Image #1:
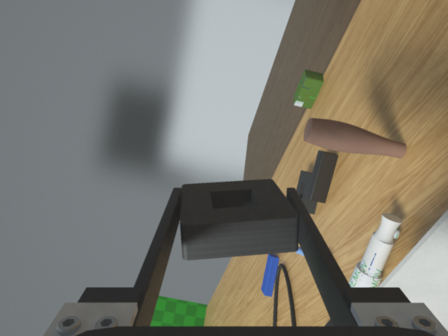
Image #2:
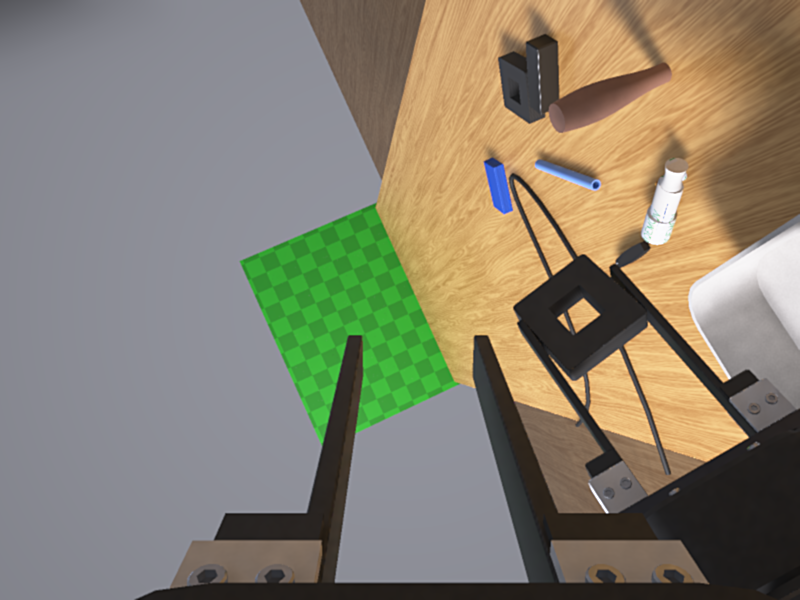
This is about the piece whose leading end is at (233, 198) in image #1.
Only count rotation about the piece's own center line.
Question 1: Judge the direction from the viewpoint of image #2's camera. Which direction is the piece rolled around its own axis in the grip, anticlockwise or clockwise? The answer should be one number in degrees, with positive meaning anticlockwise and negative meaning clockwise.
6
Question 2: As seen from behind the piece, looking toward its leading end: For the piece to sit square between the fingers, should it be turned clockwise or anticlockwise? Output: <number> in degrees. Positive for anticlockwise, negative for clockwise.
6
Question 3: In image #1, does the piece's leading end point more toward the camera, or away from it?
toward
